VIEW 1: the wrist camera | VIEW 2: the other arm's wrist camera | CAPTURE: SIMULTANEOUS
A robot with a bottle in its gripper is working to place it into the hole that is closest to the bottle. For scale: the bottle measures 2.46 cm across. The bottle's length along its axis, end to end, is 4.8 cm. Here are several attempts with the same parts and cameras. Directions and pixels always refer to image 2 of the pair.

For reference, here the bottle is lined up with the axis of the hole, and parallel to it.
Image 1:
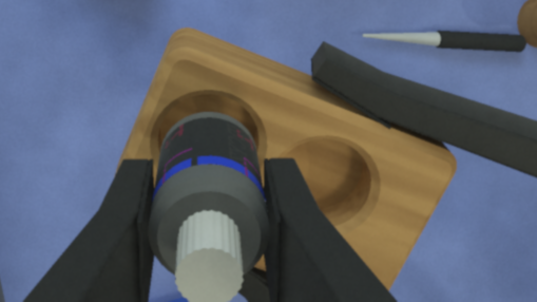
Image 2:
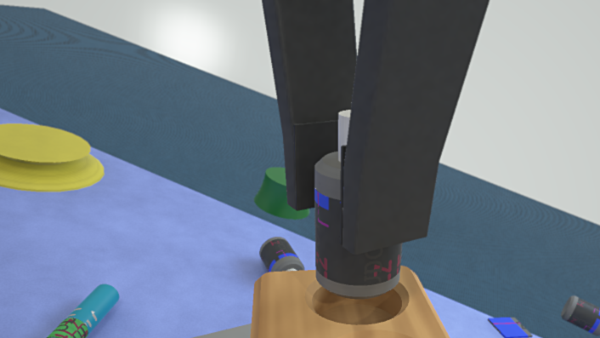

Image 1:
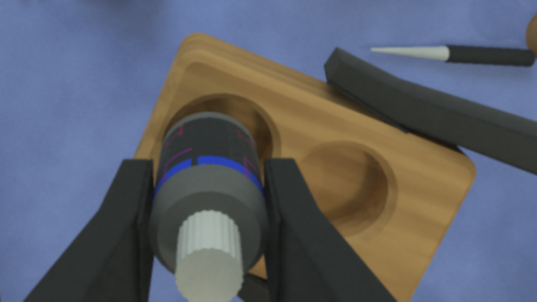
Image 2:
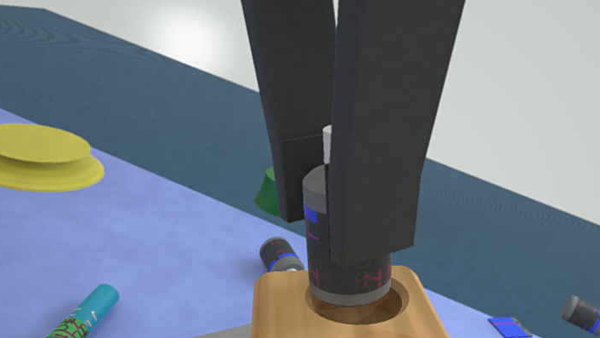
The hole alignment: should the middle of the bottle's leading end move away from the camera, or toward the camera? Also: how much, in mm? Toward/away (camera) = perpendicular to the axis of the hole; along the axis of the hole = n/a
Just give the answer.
Toward, 2.6 mm
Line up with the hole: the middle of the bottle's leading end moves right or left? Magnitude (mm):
Right, 2.1 mm
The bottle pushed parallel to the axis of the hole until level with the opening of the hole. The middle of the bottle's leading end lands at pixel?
(350, 290)

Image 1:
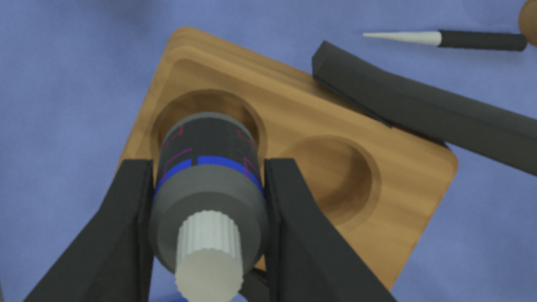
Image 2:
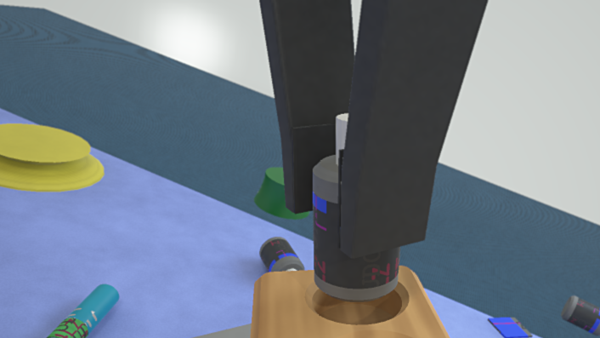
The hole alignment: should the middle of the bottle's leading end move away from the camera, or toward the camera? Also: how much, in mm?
Away, 0.3 mm
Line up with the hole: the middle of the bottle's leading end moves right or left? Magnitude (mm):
Right, 0.5 mm
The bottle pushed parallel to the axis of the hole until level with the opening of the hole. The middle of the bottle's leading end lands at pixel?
(355, 295)

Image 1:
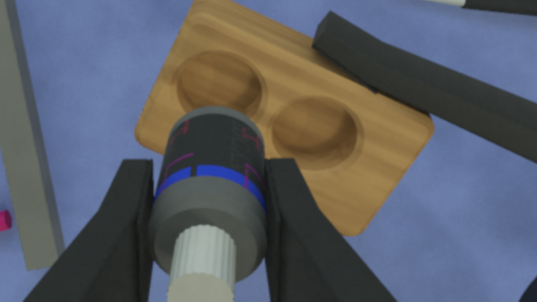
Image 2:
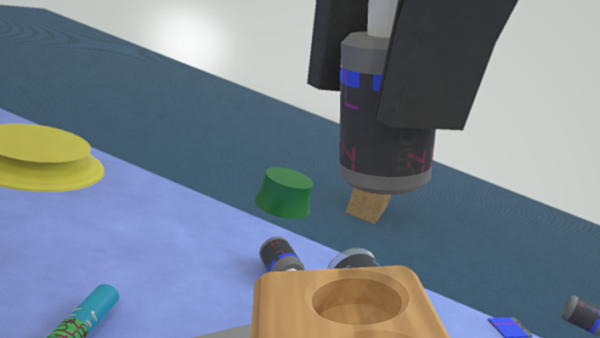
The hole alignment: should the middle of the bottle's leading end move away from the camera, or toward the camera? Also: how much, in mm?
Toward, 1.0 mm
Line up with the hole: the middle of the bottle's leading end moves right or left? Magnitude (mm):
Left, 6.4 mm
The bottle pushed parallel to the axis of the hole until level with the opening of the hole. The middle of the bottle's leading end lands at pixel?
(378, 293)

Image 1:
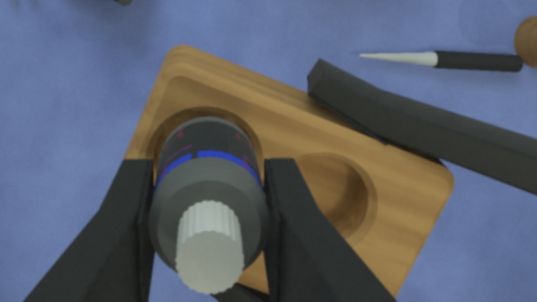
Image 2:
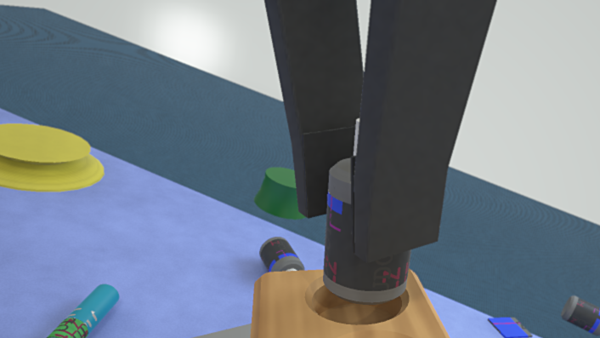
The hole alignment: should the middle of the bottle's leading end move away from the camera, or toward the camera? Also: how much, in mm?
Toward, 0.2 mm
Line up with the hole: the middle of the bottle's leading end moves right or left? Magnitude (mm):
Left, 2.0 mm
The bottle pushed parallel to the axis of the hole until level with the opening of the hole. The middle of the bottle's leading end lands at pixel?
(363, 294)
